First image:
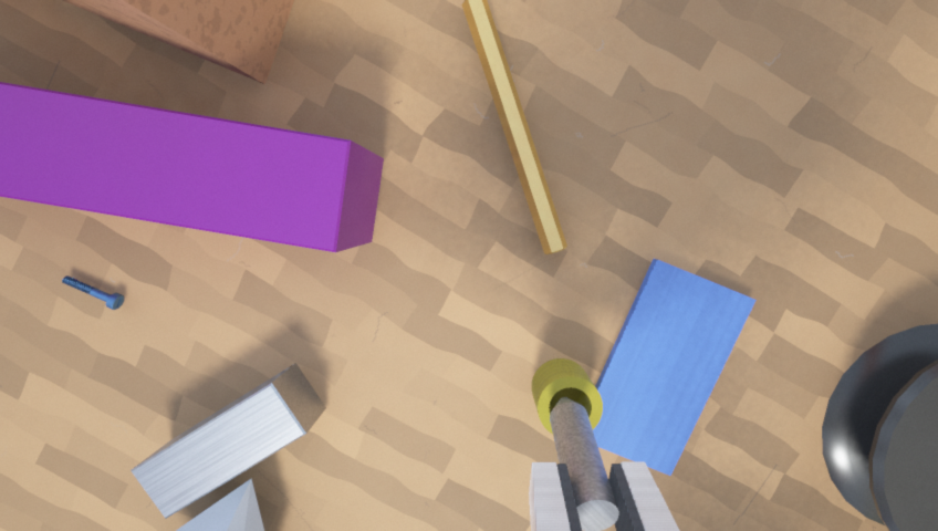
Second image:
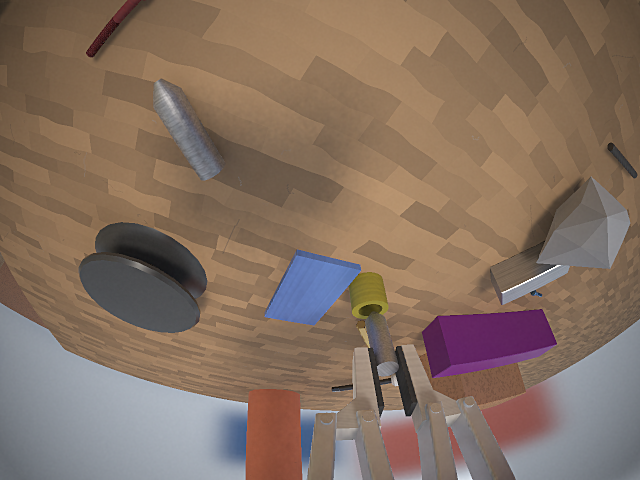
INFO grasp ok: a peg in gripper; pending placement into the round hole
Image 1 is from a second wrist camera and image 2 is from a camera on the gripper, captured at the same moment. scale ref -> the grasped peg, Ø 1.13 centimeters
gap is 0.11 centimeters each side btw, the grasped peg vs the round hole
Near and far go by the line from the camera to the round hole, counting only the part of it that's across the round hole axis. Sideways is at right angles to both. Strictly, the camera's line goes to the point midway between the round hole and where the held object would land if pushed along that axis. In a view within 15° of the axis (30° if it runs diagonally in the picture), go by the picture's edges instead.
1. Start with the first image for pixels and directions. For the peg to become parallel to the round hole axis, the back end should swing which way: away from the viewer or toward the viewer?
Toward
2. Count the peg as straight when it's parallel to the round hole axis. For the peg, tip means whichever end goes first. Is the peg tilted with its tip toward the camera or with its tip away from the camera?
It's tilted 19° with its tip toward the camera.
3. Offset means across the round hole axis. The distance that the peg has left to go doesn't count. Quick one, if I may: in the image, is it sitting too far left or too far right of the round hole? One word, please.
left
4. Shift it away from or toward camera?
Away
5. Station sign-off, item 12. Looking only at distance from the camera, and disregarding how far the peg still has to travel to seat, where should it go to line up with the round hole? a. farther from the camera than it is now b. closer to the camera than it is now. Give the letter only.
a
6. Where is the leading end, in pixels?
(564, 401)
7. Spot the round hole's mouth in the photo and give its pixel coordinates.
(570, 408)
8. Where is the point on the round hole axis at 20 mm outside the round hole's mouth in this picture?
(584, 437)
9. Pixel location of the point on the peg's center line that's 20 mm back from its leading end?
(577, 451)
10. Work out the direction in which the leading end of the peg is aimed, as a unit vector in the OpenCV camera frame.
[-0.01, -0.44, 0.90]
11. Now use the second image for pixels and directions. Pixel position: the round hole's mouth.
(370, 310)
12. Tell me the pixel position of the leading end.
(373, 313)
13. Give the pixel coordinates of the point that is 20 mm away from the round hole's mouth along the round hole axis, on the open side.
(375, 343)
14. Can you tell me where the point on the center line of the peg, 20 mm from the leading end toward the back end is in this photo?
(379, 339)
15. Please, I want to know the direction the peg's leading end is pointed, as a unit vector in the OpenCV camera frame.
[-0.01, -0.44, 0.90]
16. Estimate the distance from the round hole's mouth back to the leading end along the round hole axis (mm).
0.7
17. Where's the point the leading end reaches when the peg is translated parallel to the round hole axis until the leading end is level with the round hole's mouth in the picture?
(373, 312)
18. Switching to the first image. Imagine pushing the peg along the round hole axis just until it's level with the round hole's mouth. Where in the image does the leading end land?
(563, 400)
